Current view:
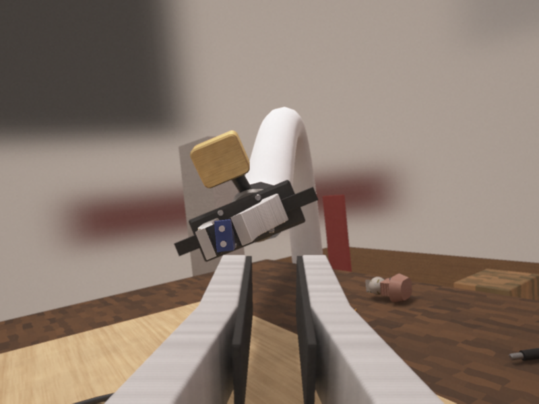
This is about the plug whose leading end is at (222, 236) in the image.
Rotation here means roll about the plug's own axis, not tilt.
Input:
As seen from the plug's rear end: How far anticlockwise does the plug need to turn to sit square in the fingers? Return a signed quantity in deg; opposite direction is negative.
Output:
-16
